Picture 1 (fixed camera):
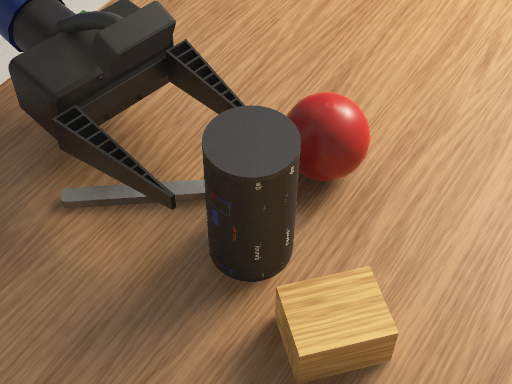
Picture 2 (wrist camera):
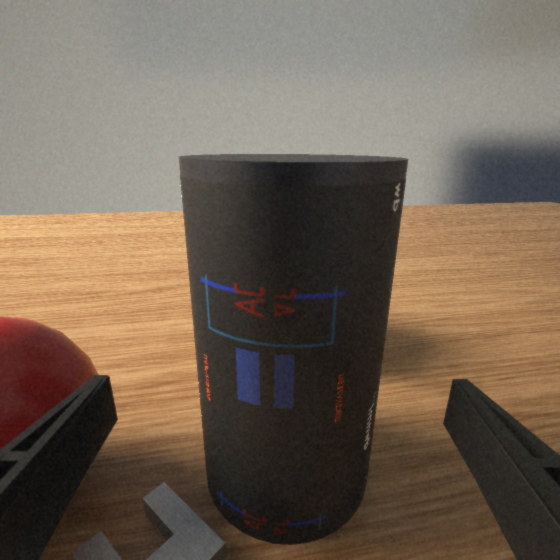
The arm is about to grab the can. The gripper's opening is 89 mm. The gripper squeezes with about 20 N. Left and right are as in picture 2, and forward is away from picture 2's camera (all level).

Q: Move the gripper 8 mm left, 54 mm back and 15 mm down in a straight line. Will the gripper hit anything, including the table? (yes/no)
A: no
